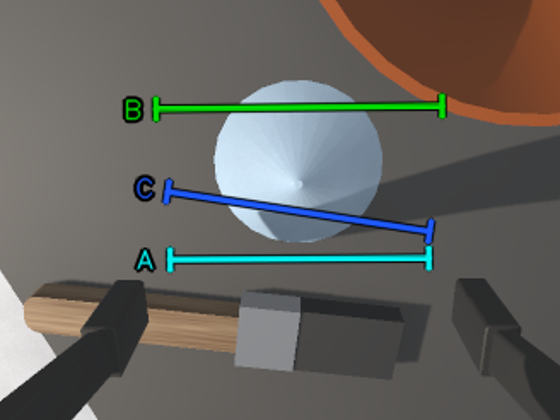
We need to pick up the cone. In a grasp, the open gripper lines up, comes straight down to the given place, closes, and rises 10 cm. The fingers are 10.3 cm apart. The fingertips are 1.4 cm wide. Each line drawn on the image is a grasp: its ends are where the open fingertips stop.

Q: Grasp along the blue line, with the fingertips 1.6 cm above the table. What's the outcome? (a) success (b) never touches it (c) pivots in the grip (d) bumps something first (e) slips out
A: e
